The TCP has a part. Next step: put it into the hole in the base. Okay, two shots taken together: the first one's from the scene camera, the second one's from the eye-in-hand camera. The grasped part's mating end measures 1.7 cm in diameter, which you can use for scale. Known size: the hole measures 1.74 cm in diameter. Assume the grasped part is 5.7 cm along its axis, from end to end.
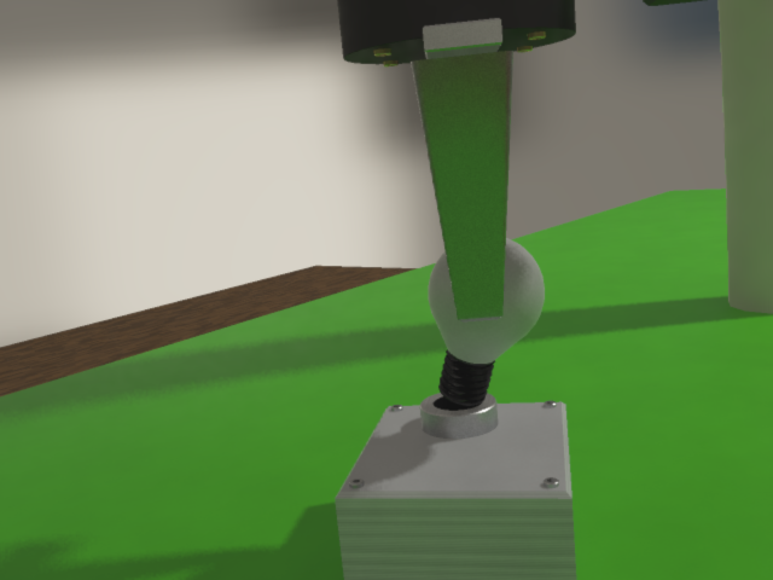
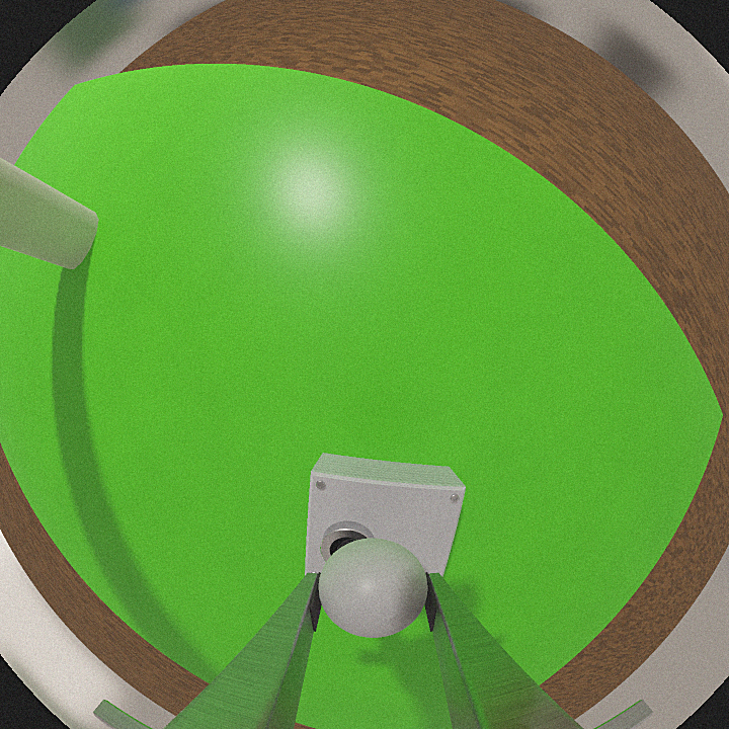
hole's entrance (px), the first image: (457, 402)
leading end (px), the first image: (461, 392)
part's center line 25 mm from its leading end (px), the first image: (476, 329)
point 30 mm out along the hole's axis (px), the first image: (451, 318)
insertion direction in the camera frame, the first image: [0.10, 0.98, 0.18]
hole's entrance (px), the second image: (347, 551)
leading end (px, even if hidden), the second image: (353, 554)
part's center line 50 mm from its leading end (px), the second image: (381, 601)
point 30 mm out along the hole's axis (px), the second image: (341, 591)
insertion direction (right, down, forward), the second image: [0.00, 0.00, 1.00]
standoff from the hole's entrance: 4 mm
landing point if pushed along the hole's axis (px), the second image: (353, 549)
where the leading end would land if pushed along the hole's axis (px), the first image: (462, 404)

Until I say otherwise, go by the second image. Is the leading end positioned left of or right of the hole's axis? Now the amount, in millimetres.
right, 3 mm

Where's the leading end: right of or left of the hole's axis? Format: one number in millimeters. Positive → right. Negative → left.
3

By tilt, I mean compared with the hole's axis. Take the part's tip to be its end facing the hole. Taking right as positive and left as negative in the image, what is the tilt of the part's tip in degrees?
-12°

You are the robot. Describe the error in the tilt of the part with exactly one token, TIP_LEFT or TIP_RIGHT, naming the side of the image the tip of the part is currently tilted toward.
TIP_LEFT

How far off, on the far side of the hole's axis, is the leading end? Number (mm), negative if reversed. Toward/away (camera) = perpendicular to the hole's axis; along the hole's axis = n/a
-2

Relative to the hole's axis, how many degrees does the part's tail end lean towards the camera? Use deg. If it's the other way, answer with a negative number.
17

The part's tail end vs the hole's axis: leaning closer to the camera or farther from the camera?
closer

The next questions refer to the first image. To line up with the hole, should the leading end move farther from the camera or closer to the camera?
farther
